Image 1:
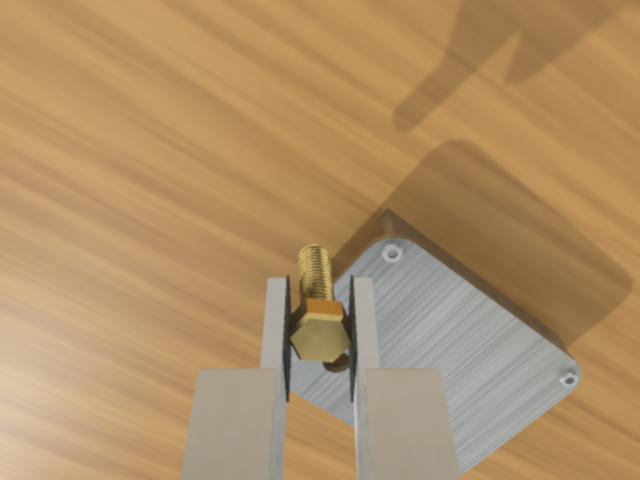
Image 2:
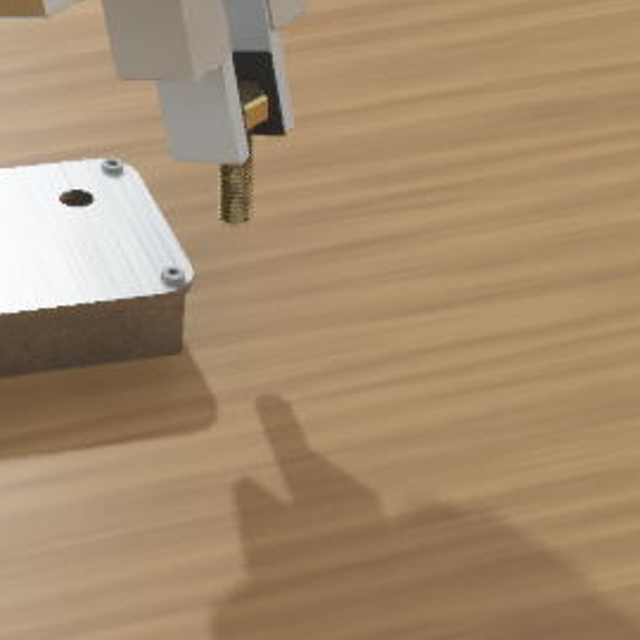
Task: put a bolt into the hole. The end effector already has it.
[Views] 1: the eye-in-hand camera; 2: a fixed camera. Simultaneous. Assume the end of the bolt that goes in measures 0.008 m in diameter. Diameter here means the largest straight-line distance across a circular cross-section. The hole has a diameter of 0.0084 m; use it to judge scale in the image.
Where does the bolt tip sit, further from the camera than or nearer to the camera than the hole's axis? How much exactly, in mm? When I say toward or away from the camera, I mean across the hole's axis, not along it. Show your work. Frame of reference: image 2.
Image 2: leading end at (234, 218), hole at (76, 198)
Image 1: leading end at (314, 256), hole at (336, 362)
Let g be the gap along the axis, d the offset away from image 2's camera, and s the offset to the right in image 2
s ≈ 36.6 mm
In image 2 it looks -3.4 mm out along the axis: 0.86 g + 0.5 d - 0.02 s = -3.4
In image 1 it looks -4.5 mm across the axis (right is positive): -0.85 d - 0.52 s = -4.5
Solving: g = 6.8 mm, d = -17.1 mm
So: Nearer, 17.1 mm
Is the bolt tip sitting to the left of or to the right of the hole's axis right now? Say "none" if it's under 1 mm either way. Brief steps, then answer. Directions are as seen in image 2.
Leading end at (234, 218), hole at (76, 198)
Gap along the axis ≈ 6.9 mm
Pushed straight in, it lands at (232, 243)
Its miss has a component of 158.0 px to the right
Scale that way ≈ 4.32 px/mm
Offset = 158.0 / 4.32 = 36.6 mm
So: Right
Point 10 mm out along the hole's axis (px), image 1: (337, 385)
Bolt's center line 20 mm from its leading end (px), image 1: (317, 304)
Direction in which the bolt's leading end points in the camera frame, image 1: [-0.05, -0.51, 0.86]
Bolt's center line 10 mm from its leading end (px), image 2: (234, 179)
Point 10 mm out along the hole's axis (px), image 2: (77, 161)
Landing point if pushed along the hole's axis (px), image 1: (314, 243)
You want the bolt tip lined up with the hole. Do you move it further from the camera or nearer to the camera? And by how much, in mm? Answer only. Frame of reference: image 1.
Further, 39.9 mm
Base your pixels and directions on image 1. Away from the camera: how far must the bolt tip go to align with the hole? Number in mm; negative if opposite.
+39.9
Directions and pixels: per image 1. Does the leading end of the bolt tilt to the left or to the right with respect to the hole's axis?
Left
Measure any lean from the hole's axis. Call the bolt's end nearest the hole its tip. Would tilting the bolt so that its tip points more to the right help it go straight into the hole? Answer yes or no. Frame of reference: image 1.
yes
